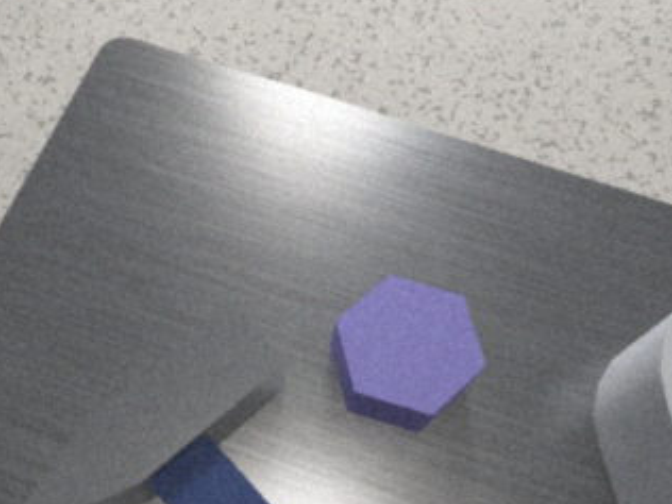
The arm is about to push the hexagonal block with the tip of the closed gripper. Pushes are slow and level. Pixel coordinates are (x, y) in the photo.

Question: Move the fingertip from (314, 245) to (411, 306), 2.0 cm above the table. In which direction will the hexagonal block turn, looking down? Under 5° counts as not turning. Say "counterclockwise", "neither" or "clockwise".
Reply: clockwise
